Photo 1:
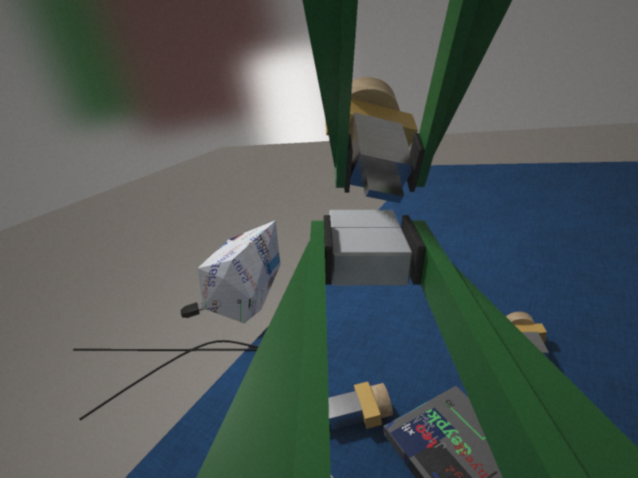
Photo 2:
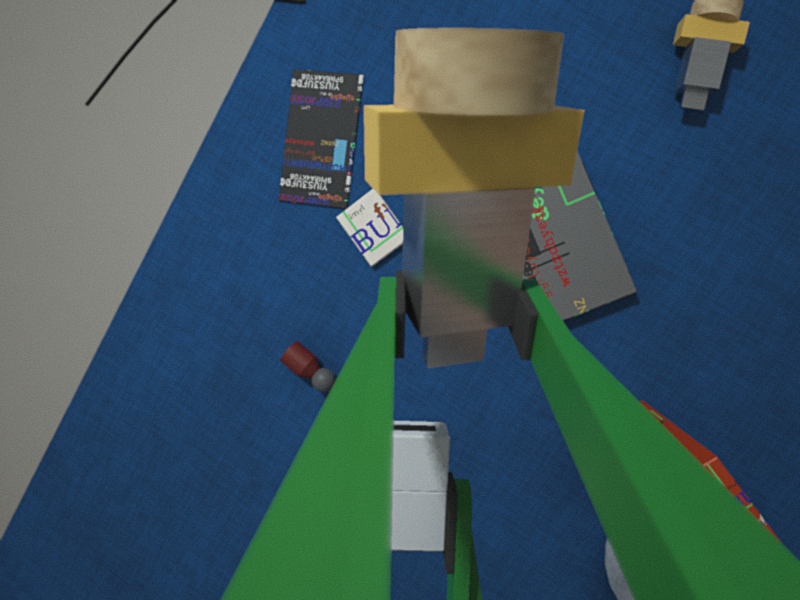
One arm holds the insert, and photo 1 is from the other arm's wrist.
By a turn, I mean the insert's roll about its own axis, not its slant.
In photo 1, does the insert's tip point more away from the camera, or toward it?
Toward
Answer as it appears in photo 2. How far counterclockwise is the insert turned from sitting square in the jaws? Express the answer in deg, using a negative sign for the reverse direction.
15
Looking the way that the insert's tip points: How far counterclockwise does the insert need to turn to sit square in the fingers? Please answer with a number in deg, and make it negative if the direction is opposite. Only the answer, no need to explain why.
-15
